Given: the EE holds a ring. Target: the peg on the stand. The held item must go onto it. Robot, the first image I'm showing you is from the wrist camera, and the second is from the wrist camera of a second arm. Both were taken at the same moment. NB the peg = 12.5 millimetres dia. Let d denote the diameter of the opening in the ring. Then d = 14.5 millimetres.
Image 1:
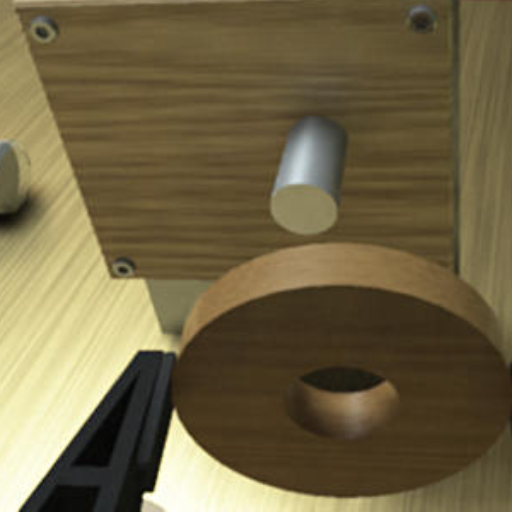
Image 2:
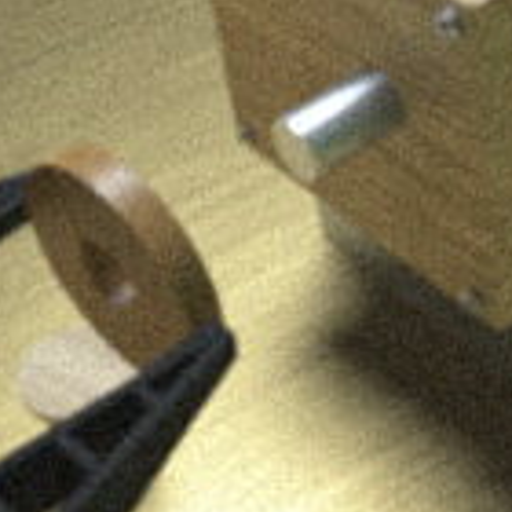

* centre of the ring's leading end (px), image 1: x=342, y=359
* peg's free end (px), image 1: x=303, y=209
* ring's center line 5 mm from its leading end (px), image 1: x=341, y=392
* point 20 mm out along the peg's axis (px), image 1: x=286, y=292
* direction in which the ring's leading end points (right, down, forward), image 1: [0.02, -0.55, 0.83]
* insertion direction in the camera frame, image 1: [0.10, -0.56, 0.82]
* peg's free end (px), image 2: x=294, y=151
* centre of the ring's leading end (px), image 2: x=140, y=255
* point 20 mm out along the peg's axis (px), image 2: x=205, y=205
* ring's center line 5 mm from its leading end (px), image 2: x=116, y=271
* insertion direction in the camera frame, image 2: [0.77, -0.49, 0.41]
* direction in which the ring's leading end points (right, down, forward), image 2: [0.71, -0.53, 0.46]
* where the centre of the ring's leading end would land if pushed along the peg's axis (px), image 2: x=330, y=139
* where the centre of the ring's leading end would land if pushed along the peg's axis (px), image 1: x=365, y=167
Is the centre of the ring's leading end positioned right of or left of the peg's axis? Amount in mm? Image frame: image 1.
right, 9.7 mm
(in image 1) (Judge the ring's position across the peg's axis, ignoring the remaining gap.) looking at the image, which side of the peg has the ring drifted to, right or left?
right
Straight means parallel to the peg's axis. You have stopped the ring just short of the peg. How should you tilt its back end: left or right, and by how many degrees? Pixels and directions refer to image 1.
Left, 4°
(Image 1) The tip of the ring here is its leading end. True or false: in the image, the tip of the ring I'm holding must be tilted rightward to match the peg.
True
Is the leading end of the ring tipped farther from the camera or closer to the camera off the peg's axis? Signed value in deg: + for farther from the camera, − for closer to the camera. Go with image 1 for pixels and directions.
1
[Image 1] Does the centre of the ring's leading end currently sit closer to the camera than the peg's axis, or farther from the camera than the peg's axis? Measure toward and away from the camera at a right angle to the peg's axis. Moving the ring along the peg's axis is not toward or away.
closer
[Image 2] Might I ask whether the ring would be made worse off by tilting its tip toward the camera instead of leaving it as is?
No
